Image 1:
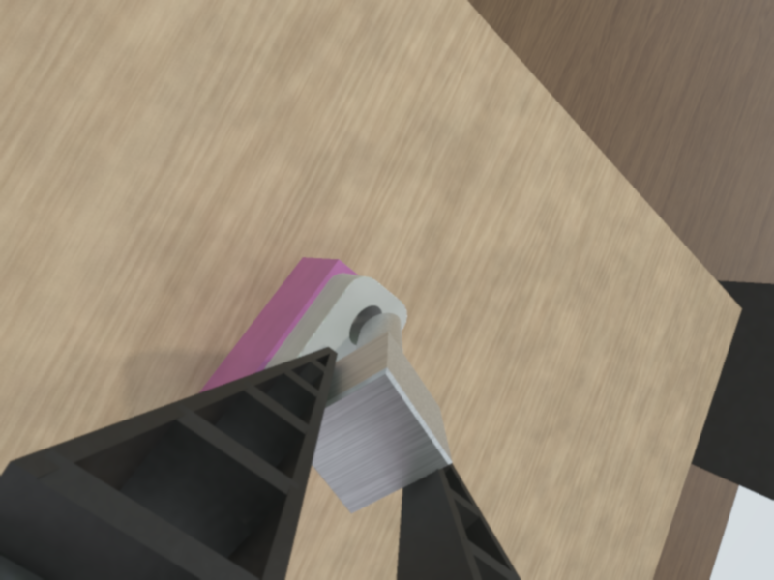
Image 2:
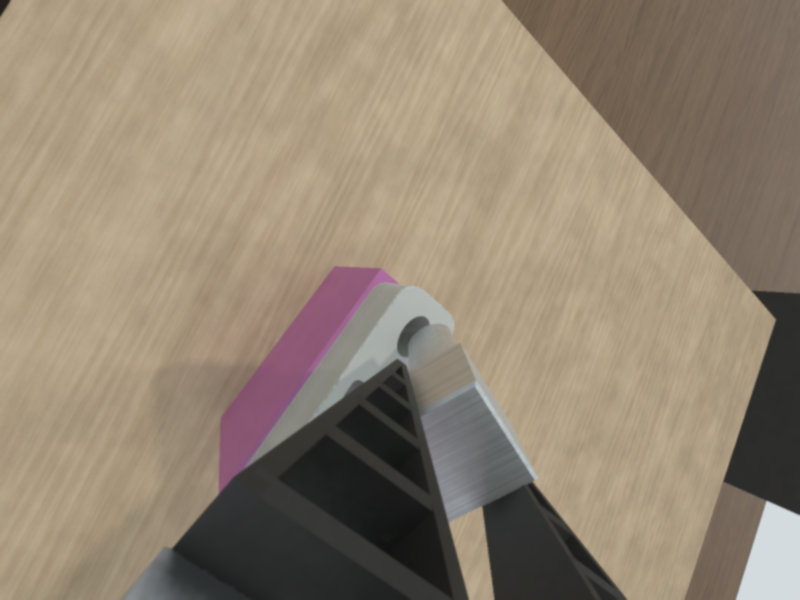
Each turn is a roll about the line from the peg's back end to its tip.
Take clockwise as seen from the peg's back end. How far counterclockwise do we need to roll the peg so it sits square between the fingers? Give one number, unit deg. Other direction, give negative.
17
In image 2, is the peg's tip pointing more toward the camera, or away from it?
Away
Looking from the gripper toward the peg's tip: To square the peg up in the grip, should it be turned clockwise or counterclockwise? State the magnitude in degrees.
Counterclockwise, 17 degrees
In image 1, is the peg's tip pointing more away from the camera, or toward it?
Away
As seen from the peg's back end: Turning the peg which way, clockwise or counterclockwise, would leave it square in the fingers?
Counterclockwise
